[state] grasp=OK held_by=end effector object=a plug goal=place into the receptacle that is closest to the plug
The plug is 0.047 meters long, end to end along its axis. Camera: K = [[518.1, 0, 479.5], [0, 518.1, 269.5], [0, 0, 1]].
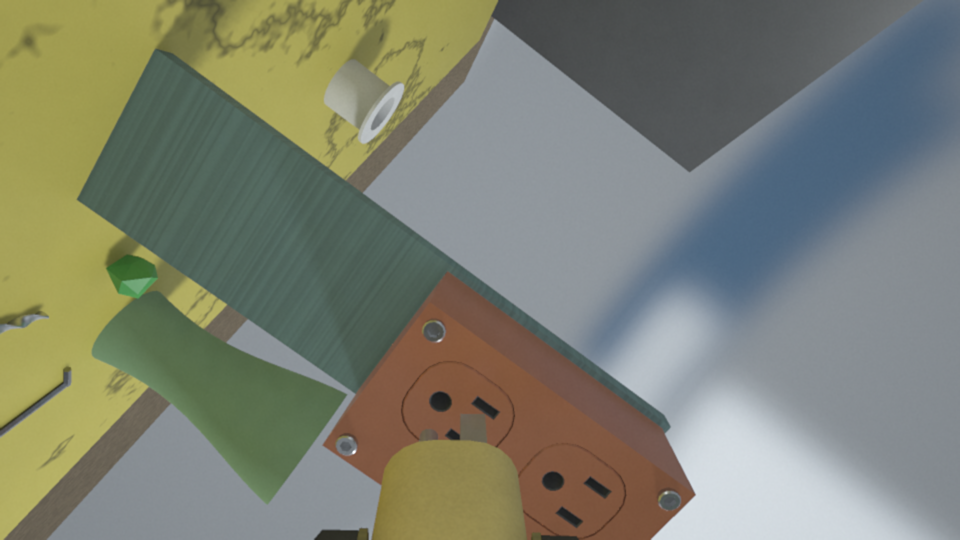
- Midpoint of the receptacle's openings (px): (457, 413)
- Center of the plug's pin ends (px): (451, 435)
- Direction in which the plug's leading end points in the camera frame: [-0.04, -0.35, 0.93]
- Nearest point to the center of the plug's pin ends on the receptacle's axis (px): (452, 434)
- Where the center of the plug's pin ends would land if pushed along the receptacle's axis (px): (456, 414)

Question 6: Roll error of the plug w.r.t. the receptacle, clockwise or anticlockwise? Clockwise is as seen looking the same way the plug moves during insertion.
Anticlockwise

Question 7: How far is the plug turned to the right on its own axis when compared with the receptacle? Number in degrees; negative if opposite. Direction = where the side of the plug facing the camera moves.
-33

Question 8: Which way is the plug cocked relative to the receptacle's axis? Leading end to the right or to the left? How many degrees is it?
8 degrees left

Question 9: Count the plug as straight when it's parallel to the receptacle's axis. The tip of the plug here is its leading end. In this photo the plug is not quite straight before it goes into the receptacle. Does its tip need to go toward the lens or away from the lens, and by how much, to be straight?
Away from the lens, 6°

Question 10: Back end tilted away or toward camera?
away
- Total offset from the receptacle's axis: 0.4 mm
